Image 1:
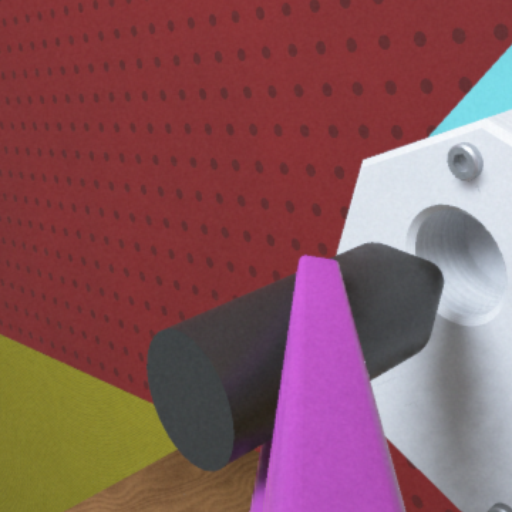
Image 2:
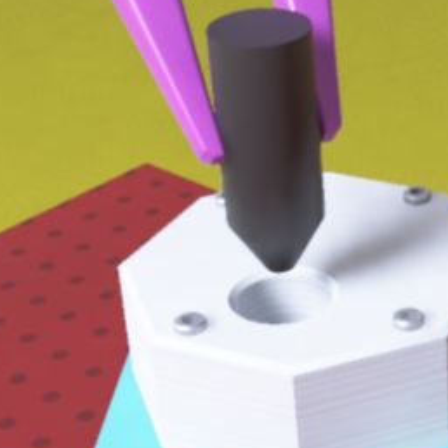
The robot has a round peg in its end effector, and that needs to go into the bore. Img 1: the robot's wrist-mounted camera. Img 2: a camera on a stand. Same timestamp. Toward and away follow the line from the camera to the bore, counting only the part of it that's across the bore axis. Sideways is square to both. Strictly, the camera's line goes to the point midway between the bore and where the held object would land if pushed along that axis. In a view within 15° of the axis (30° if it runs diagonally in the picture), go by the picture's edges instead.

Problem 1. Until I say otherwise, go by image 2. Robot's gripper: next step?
It's lined up and straight, so push it straight in.
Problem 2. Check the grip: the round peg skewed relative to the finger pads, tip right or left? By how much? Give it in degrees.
0°
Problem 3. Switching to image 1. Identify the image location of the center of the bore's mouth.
[453, 265]
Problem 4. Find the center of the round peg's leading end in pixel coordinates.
[430, 277]
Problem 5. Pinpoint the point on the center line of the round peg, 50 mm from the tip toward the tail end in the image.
[213, 386]
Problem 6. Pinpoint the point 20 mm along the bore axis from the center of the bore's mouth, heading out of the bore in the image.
[383, 301]
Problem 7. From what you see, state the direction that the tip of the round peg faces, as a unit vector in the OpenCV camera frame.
[0.74, -0.17, 0.65]
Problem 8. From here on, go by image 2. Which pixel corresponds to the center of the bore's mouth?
[283, 294]
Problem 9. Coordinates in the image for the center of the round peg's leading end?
[280, 266]
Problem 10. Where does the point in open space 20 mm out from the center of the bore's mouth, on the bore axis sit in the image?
[276, 212]
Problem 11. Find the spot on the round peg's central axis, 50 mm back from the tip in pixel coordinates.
[261, 48]
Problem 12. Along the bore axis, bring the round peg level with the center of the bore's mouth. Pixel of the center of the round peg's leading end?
[283, 294]
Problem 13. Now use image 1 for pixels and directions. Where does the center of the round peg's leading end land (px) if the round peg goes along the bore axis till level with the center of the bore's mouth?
[454, 265]
